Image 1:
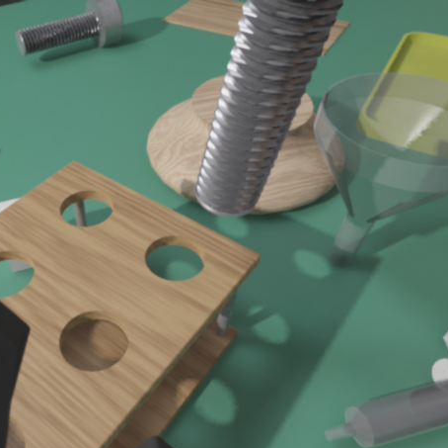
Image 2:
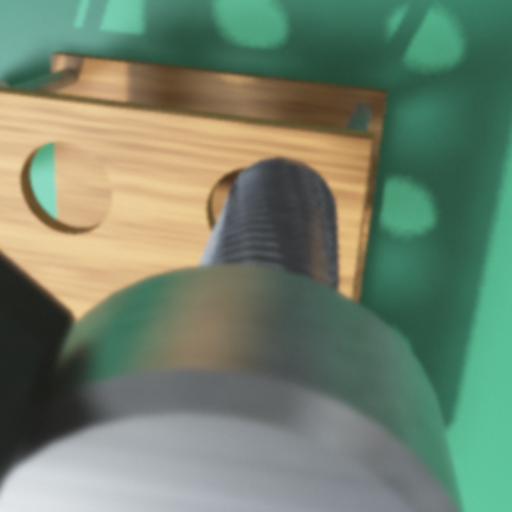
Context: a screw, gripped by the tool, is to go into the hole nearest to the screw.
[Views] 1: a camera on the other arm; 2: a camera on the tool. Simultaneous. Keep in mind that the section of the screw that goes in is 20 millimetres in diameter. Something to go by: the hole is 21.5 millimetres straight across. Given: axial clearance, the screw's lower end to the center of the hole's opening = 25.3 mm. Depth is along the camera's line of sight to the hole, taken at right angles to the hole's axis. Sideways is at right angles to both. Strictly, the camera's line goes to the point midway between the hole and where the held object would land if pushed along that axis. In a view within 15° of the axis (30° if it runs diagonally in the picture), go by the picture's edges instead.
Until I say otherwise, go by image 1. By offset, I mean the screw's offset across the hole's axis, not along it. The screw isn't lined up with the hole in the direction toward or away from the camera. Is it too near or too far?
Too far

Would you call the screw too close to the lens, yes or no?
No

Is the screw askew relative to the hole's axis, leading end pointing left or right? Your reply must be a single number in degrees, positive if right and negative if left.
-6

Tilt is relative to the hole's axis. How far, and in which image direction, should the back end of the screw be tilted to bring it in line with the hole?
6° to the left

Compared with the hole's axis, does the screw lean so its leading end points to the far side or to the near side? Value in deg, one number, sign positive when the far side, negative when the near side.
+2
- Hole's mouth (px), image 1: (175, 257)
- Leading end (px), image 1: (225, 196)
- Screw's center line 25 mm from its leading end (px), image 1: (249, 127)
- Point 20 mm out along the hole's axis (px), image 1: (178, 215)
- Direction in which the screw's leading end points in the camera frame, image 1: [-0.06, 0.60, 0.80]
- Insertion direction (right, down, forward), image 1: [0.04, 0.65, 0.76]
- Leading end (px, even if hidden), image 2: (281, 210)
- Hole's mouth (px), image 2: (254, 215)
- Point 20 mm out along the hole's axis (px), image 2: (232, 249)
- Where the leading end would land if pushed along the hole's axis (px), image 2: (303, 170)
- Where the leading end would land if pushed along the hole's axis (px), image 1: (215, 251)
